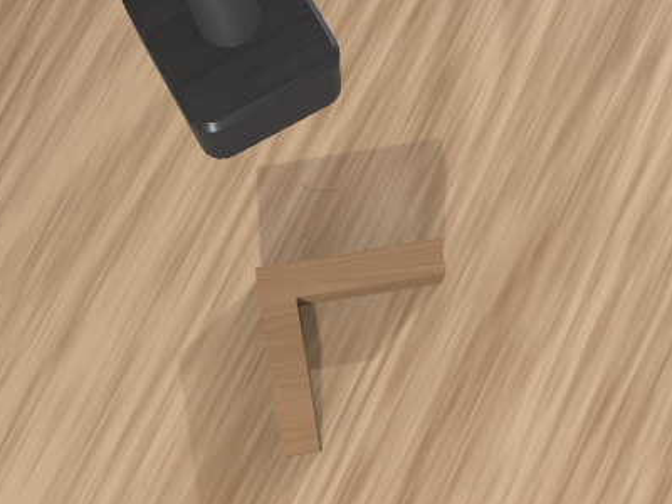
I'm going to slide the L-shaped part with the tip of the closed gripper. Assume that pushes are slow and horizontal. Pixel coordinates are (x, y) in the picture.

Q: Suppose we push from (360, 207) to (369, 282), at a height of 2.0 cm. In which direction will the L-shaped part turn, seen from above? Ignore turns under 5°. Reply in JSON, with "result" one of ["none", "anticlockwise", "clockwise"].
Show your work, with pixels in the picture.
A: In the picture, it goes mostly down.
The center of mass is at (324, 321).
The push's line passes right of the center of mass.
Pushing down, right of the center of mass, turns it clockwise.
Answer: {"result": "clockwise"}
